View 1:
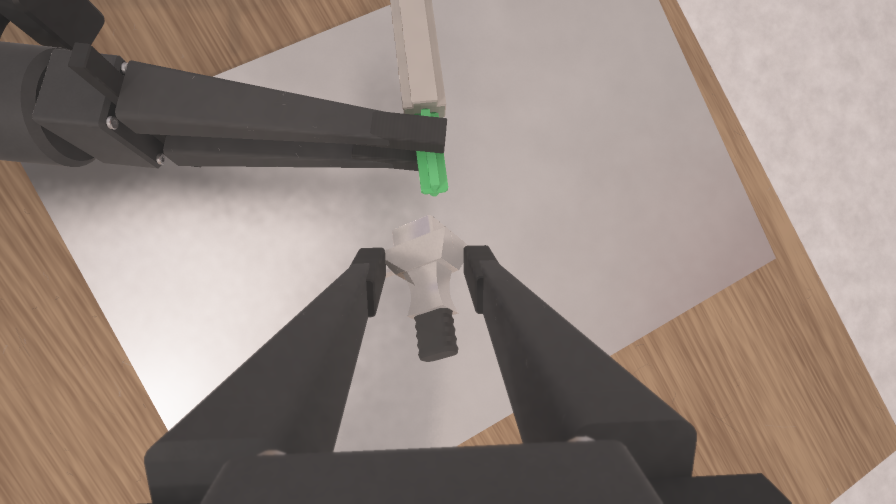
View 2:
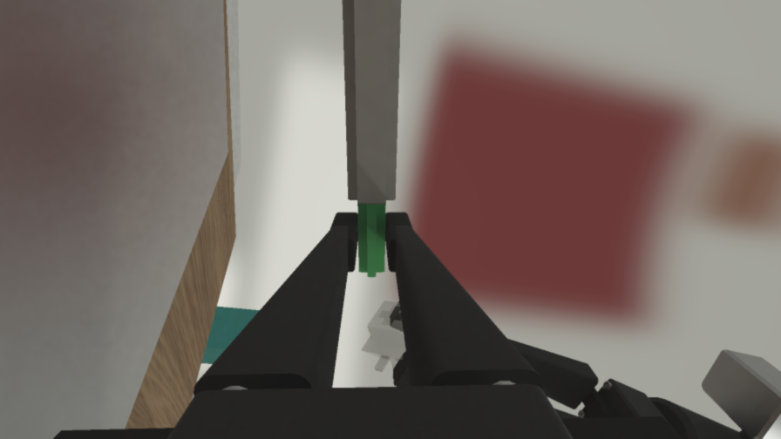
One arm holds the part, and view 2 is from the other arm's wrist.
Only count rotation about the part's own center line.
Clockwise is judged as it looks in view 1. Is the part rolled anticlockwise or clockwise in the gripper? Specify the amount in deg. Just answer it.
30° anticlockwise

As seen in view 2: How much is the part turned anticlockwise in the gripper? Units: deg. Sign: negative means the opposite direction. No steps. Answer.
-30
